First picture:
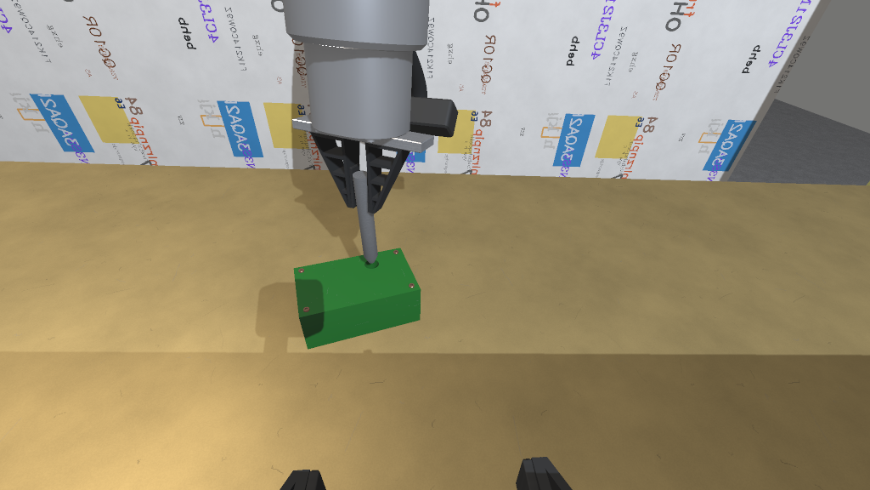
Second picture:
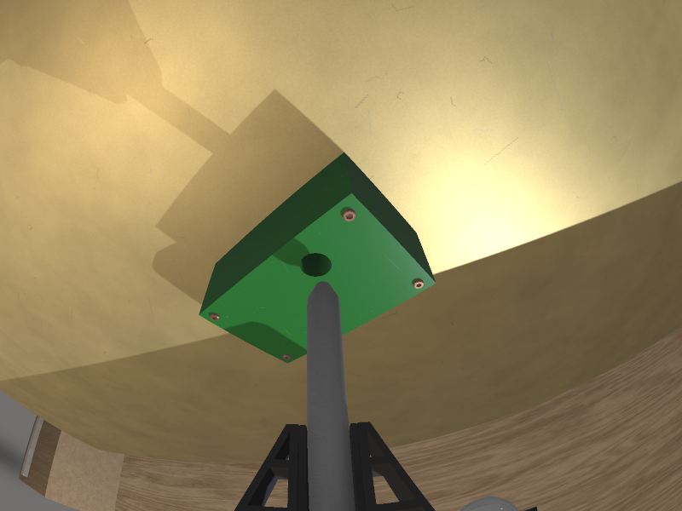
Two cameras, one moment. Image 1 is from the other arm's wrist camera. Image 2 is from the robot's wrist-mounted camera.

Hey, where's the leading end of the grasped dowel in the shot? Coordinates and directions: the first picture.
(371, 261)
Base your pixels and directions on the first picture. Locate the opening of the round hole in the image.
(371, 264)
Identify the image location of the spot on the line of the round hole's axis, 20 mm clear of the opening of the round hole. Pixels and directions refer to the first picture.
(370, 244)
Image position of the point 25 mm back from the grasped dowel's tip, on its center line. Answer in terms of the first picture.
(368, 236)
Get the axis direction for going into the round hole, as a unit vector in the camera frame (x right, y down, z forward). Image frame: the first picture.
[-0.04, 0.80, 0.60]
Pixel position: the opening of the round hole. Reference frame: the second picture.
(315, 265)
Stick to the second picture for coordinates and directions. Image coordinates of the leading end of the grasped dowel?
(322, 286)
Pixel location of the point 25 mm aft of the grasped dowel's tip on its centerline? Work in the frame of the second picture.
(324, 347)
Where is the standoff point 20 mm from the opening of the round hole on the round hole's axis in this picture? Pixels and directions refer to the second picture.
(315, 307)
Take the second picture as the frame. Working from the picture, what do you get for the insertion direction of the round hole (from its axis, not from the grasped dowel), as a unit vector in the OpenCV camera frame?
[-0.06, -0.65, 0.76]
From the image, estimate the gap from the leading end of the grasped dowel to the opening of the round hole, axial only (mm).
6.9 mm
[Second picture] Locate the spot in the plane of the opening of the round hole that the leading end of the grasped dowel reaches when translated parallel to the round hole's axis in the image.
(322, 272)
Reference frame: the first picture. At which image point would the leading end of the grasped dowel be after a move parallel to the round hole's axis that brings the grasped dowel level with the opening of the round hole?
(372, 267)
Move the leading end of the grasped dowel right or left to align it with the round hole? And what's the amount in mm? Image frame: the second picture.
left, 2.5 mm
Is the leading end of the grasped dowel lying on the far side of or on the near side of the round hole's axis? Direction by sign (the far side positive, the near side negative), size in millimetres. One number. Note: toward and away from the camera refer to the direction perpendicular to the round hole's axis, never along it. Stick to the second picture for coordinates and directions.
3.8
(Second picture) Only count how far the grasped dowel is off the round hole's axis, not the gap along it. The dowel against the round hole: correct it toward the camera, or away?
toward the camera
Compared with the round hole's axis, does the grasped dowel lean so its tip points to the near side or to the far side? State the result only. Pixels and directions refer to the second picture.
near side
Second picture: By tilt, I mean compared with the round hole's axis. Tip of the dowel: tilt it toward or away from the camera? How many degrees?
Away, 3°
